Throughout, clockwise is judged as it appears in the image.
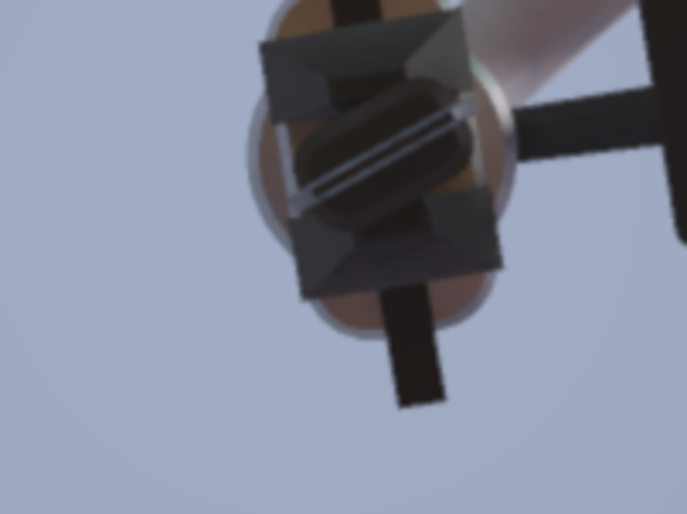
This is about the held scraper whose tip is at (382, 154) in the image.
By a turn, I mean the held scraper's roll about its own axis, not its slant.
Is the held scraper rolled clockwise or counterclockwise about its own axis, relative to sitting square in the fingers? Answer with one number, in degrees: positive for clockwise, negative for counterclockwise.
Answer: -20
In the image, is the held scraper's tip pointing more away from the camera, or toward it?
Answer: Toward
